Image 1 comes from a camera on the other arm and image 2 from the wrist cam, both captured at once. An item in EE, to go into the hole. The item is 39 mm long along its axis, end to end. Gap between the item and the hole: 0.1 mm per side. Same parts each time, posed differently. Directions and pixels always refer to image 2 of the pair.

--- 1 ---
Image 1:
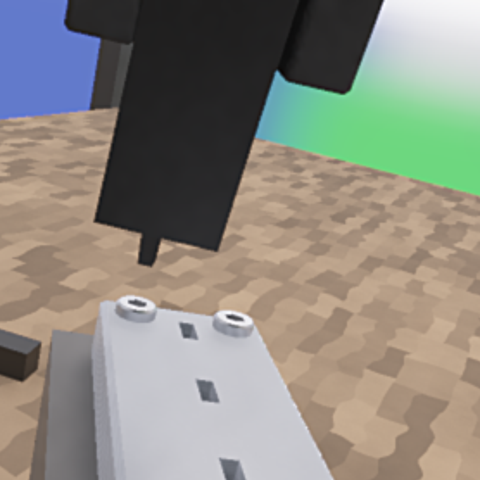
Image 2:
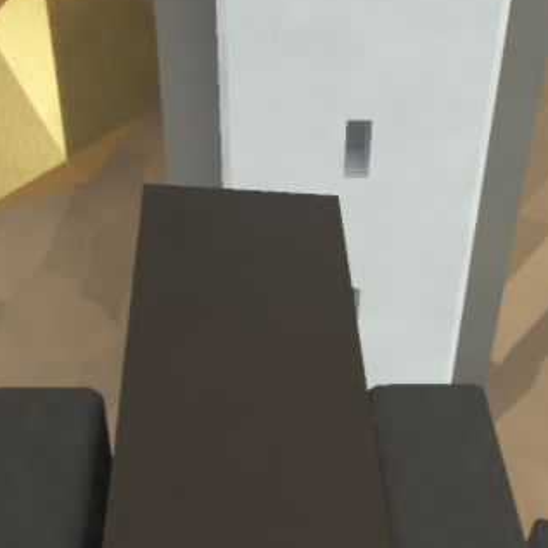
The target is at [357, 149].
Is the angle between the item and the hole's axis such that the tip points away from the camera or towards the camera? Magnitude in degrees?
Towards, 5 deg
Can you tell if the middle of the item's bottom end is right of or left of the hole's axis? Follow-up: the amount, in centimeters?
Left, 1.21 cm
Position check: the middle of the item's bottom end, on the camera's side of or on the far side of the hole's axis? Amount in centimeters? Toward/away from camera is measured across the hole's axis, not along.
Camera's side, 0.21 cm
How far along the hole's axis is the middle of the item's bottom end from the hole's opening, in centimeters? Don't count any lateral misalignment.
1.70 cm

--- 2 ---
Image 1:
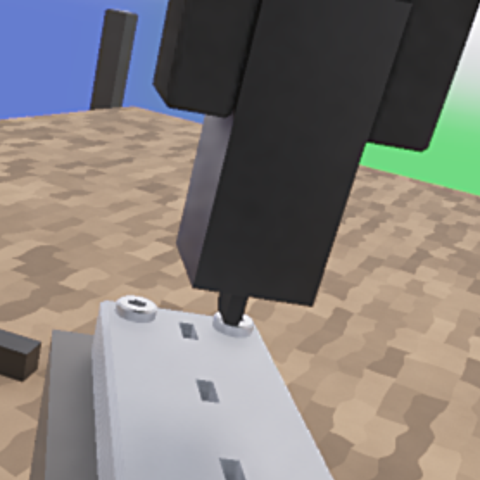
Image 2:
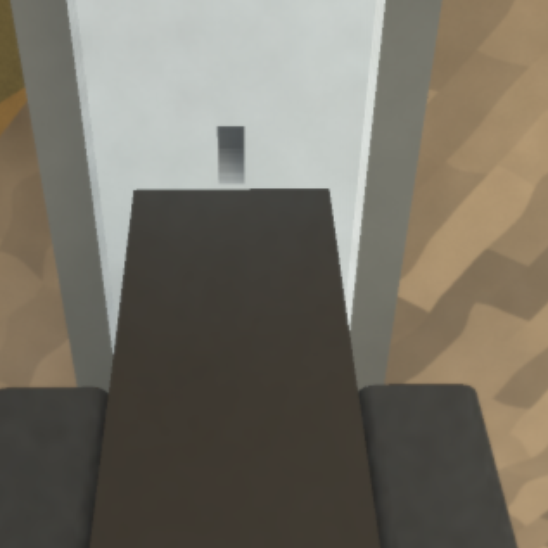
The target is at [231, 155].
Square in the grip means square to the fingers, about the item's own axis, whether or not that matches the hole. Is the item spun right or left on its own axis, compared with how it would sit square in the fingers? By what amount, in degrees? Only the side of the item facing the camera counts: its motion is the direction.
0 deg
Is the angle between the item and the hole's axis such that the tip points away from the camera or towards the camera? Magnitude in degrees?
0 deg
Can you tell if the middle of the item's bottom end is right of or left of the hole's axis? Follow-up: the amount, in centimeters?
0.00 cm
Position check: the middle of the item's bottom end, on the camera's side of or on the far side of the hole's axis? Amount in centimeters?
Far side, 0.01 cm
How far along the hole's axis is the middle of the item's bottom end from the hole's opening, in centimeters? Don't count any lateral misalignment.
1.11 cm
